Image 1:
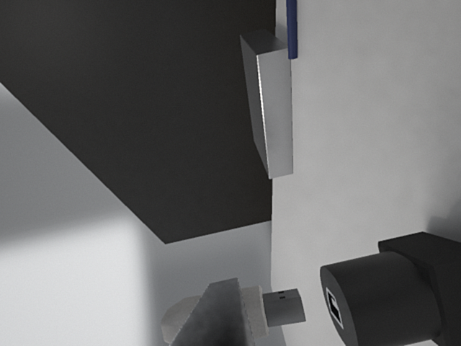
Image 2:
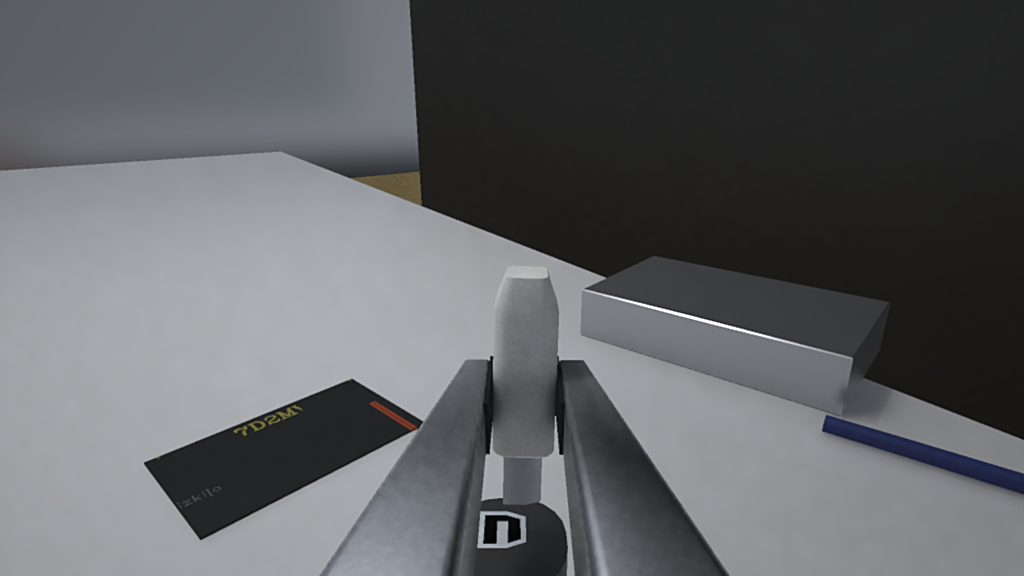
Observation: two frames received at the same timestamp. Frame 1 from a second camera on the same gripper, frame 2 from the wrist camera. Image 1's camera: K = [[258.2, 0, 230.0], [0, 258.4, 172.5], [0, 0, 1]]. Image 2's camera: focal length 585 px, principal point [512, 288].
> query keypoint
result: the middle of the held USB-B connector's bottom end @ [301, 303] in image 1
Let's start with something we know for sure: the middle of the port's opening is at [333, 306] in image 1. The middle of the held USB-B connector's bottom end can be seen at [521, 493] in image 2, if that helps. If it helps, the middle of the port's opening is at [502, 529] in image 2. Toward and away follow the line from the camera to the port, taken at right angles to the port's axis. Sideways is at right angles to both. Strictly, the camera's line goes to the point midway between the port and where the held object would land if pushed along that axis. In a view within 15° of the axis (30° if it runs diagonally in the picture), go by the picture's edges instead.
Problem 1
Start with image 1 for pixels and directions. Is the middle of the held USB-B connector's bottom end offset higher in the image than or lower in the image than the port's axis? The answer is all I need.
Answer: Higher

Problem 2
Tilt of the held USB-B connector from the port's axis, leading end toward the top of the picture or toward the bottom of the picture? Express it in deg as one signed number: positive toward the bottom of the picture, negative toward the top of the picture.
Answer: 3.3

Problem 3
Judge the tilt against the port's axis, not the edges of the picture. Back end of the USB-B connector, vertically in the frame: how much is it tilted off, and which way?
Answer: 3.3°, up

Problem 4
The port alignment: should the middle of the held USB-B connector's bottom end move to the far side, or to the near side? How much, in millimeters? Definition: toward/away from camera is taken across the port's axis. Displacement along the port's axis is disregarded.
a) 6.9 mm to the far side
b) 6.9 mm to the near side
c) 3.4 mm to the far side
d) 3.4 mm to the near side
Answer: c

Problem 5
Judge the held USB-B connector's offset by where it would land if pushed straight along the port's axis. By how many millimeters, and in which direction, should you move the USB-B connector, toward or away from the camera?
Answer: 3.4 mm away from the camera

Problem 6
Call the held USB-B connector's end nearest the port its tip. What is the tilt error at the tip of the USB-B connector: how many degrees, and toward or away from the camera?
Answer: 3.3° toward the camera

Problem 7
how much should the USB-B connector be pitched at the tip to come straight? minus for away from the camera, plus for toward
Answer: -3.3°

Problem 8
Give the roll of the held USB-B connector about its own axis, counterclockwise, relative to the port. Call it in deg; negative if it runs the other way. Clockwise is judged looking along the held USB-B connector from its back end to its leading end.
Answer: -0.6
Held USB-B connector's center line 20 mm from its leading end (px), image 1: [240, 312]
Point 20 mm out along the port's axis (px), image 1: [274, 319]
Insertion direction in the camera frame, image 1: [0.98, -0.22, 0.00]
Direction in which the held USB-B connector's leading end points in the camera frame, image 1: [0.98, -0.20, -0.08]
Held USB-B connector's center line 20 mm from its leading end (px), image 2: [524, 401]
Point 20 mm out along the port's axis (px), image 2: [501, 447]
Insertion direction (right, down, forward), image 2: [0.01, 0.94, 0.34]
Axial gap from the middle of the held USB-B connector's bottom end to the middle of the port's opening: 10.4 mm
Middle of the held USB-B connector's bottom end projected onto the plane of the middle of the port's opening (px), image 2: [522, 534]
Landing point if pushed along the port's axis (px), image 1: [332, 296]
